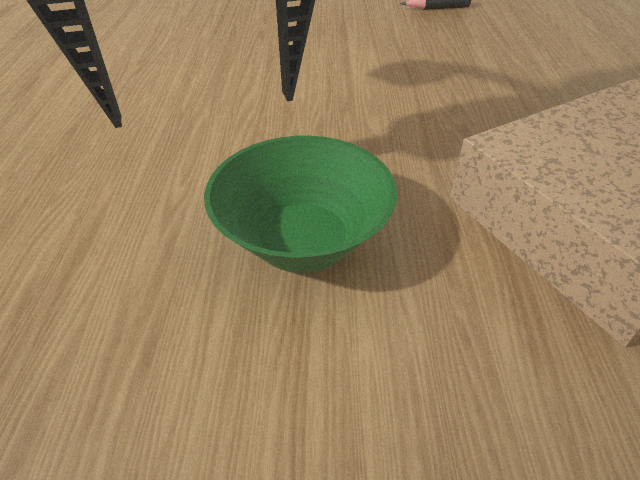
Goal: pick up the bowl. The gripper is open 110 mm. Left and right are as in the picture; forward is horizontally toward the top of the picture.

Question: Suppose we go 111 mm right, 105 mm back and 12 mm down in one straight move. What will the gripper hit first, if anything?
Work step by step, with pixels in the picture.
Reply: Path of the gripper's tip: [205, 108] to [381, 225]
Height above the table: 62 mm to 50 mm
Nothing is in the way.
Answer: Nothing
